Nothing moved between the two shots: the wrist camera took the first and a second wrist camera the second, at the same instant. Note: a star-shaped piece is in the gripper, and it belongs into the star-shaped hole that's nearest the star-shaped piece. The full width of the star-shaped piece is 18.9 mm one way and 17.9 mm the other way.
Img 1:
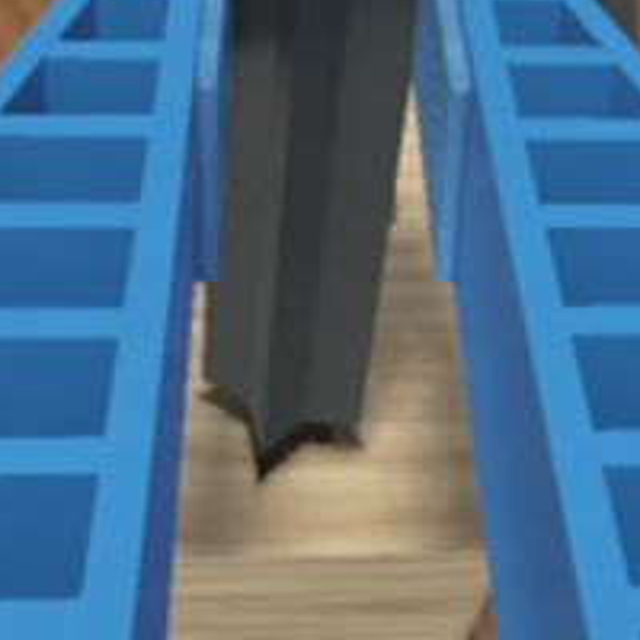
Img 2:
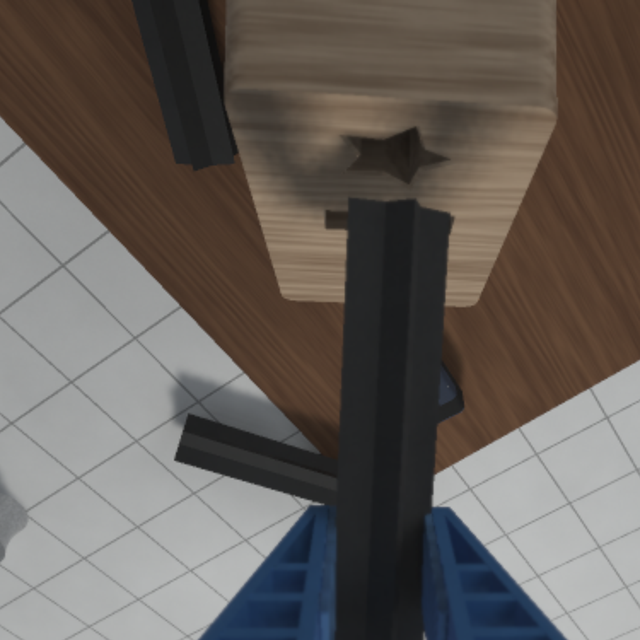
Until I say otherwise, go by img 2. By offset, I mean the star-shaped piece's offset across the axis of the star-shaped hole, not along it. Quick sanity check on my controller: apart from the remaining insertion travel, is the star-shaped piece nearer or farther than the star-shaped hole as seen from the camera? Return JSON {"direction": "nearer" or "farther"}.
{"direction": "nearer"}
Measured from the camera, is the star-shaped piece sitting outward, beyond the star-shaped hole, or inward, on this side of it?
Inward
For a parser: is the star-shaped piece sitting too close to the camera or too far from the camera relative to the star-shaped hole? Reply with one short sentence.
It is too close to the camera.
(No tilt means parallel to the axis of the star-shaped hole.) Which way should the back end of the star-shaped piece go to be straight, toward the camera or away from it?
Toward the camera, by 14.3°.
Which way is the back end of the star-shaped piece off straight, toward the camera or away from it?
Away from the camera, by 14.3°.
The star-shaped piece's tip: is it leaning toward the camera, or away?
toward
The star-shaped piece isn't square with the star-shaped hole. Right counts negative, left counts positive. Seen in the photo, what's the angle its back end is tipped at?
2.5°
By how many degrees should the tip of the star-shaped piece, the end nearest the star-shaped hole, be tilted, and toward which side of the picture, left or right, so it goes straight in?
2.5° to the left
